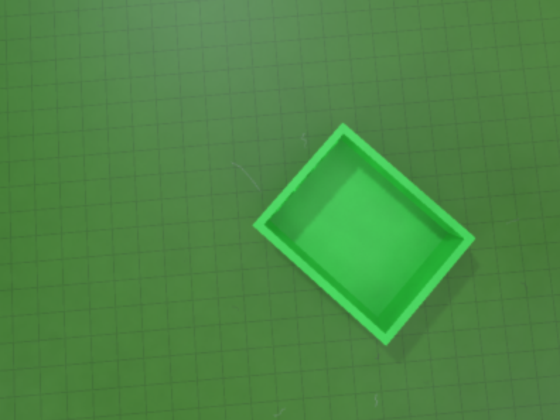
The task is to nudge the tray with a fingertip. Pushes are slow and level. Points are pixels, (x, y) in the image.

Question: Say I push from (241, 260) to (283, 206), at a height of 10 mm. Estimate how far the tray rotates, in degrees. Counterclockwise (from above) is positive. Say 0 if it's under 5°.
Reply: -23
